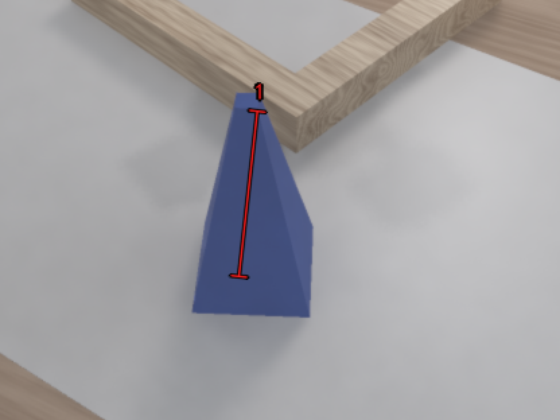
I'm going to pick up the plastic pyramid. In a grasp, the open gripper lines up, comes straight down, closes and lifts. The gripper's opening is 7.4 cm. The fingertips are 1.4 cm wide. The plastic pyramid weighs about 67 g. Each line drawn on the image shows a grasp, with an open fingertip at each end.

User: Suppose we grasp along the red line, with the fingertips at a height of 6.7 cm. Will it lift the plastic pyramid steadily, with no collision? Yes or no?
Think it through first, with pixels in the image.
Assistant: Open fingertips: (238, 276) and (257, 111)
Way in: clear.
The fingers overlap it by 2.2 cm from their tips.
Width at the pads: 1.9 cm
Once gripped, the pads press on it about 10° from head-on.
Weight: about 67 g
Center of mass: (252, 225), 0.1 cm horizontally from the middle of where it's gripped
The pads can hold that.
Answer: Yes
